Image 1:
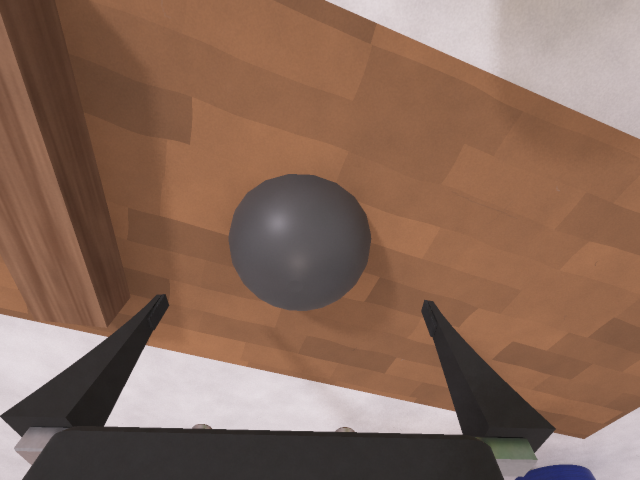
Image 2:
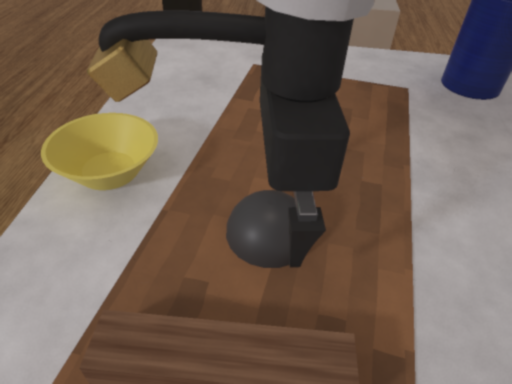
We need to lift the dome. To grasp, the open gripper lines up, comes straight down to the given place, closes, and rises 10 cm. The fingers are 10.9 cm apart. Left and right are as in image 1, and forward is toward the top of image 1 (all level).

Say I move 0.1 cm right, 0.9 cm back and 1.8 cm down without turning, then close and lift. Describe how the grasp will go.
It slips out of the fingers as they lift.
